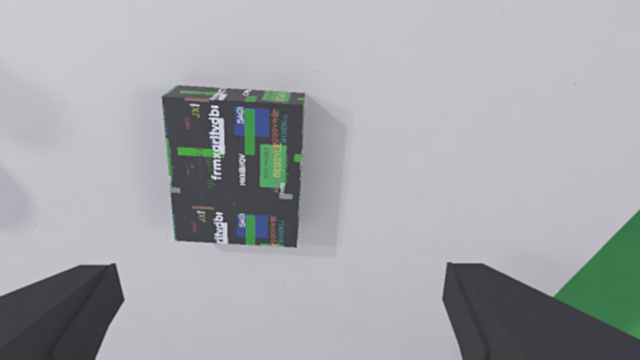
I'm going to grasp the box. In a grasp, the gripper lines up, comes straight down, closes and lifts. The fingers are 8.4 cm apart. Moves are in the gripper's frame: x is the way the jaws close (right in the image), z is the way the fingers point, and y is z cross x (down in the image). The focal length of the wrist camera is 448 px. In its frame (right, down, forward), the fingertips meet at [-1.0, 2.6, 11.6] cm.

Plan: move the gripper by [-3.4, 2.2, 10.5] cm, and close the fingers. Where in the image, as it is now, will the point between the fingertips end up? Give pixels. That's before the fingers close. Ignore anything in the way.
[232, 184]

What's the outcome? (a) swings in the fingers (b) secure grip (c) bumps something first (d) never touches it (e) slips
d

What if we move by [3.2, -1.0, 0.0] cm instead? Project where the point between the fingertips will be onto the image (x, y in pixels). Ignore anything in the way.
[409, 249]

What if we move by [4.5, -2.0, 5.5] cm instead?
[421, 137]

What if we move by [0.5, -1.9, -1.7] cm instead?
[292, 258]
